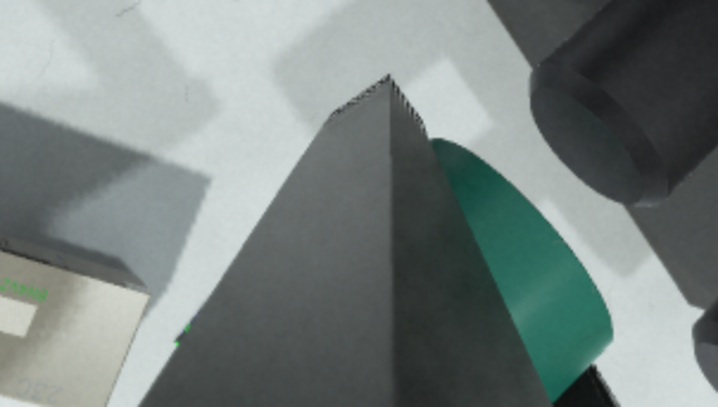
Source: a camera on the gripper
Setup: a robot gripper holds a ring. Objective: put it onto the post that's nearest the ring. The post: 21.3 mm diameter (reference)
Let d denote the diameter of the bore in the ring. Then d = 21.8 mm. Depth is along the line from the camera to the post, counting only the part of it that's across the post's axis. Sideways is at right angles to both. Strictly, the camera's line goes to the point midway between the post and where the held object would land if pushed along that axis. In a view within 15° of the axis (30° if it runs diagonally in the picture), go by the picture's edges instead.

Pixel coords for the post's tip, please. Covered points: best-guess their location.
(584, 147)
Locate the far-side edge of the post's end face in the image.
(565, 166)
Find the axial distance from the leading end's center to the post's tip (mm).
12.0 mm
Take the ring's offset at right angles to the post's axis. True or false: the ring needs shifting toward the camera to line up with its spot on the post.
True
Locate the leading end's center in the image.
(515, 241)
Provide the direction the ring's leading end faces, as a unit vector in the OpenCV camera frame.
[0.72, -0.59, 0.36]
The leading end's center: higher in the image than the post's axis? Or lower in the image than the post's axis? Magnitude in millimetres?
lower, 2.2 mm
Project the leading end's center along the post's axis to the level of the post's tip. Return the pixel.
(584, 173)
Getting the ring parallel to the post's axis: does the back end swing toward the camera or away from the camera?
toward
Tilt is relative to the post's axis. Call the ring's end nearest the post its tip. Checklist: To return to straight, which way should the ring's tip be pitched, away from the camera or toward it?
The tip should be pitched 2° away from the camera.
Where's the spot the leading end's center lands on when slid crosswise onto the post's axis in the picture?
(512, 216)
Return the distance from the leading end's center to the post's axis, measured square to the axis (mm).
6.3 mm
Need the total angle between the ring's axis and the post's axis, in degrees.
2°
